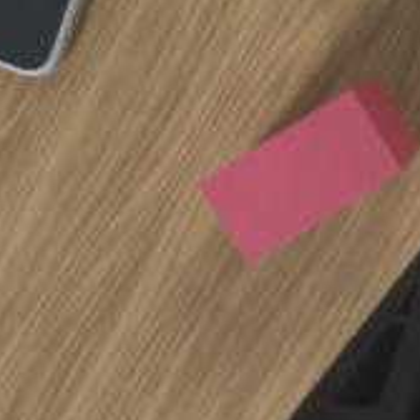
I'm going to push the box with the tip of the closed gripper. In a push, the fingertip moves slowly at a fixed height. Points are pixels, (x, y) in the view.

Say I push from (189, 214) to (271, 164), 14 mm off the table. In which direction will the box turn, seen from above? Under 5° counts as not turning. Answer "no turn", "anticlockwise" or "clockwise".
clockwise
